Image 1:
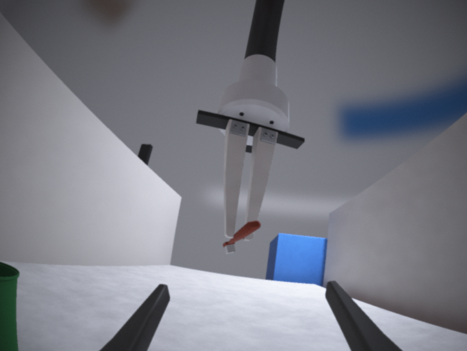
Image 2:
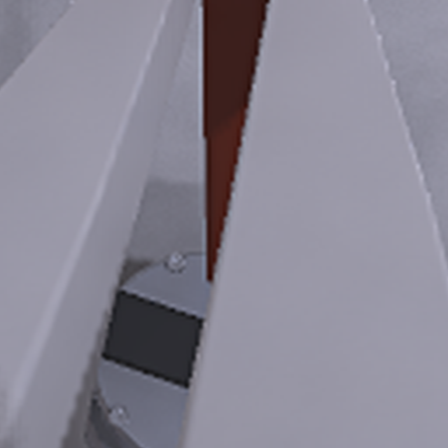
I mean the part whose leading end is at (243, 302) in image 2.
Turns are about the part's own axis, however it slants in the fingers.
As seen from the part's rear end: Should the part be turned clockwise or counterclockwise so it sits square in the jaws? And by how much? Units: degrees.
19° counterclockwise

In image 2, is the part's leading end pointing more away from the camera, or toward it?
away

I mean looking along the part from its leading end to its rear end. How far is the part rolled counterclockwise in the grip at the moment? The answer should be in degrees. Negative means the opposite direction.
+19

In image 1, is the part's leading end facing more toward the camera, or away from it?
toward
